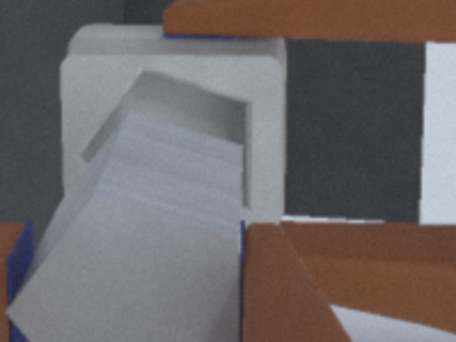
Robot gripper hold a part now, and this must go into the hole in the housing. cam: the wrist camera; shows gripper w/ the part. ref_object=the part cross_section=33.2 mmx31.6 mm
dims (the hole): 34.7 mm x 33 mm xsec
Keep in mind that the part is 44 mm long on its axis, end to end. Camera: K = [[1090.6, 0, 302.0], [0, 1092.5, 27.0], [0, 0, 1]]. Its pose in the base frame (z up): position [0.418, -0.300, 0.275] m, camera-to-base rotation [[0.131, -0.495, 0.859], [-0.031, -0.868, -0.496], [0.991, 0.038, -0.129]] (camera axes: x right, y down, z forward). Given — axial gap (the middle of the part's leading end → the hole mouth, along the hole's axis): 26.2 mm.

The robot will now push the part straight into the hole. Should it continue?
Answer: Yes. It's lined up and straight, so push it straight in.
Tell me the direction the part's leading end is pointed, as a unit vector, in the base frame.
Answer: [0.93, -0.33, -0.18]
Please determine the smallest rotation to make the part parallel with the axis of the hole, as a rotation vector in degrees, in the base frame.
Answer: [0, 0, 0]
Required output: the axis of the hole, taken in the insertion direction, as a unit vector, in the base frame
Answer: [0.93, -0.33, -0.18]
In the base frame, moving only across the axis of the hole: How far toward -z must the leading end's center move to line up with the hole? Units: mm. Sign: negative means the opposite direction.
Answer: 0
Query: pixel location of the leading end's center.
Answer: (161, 201)
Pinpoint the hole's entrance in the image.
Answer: (172, 156)
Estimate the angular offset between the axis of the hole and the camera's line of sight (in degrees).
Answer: 18 degrees
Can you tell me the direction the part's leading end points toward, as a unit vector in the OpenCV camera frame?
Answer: [-0.05, -0.18, 0.98]
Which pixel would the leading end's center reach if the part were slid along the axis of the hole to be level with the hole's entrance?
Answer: (172, 156)
